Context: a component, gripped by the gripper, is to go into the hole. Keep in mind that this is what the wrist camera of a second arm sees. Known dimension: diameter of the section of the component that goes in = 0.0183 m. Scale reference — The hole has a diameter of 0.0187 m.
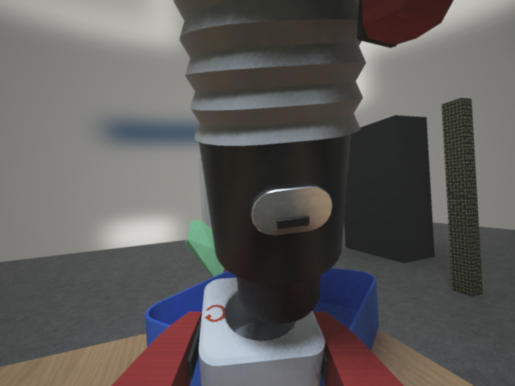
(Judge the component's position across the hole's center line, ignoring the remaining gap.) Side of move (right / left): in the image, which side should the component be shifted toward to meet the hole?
Left
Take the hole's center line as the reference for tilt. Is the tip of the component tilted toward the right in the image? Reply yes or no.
yes
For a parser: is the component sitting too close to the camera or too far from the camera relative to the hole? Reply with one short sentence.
It is too close to the camera.
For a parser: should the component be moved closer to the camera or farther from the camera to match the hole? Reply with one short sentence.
It should be moved farther from the camera.
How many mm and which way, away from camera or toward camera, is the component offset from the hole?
4.7 mm toward the camera.
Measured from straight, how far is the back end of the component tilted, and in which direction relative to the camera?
5°, toward the camera
